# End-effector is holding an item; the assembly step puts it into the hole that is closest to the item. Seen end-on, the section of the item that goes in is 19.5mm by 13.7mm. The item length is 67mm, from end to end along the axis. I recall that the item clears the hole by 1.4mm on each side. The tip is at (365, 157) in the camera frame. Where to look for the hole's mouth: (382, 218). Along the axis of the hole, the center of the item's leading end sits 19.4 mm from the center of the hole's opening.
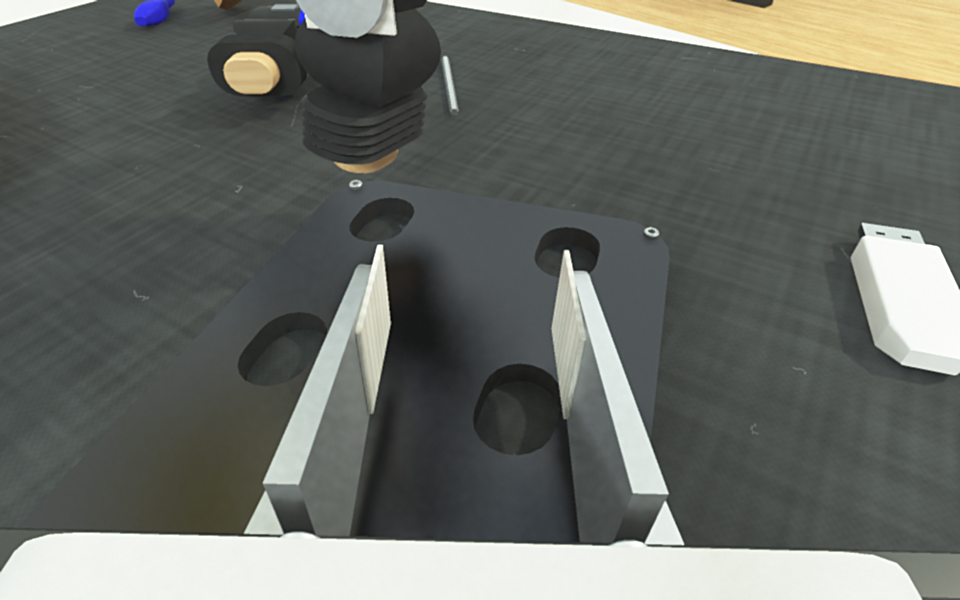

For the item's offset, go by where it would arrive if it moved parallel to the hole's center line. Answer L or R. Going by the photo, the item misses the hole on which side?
L

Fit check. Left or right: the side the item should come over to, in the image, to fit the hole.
Right

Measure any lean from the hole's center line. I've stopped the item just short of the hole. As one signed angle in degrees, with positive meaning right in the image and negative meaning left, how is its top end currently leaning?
12°

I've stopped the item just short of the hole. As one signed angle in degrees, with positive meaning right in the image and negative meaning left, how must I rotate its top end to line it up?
-12°

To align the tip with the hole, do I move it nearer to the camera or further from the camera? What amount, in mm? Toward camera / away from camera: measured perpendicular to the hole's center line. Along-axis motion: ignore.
nearer, 1.4 mm

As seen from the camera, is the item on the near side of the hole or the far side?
far

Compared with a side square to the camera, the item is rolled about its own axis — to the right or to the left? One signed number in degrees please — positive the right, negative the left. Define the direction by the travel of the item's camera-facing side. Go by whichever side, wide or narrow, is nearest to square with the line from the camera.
-35

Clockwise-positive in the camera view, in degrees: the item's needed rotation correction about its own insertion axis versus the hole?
-10°

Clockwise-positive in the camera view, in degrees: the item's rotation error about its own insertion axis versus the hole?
10°
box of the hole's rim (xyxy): [349, 197, 414, 241]
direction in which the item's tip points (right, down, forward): [-0.18, 0.75, 0.63]
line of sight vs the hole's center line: 56°
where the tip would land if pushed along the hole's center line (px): (375, 216)
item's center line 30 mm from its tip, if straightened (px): (344, 41)
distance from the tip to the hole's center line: 2.3 mm
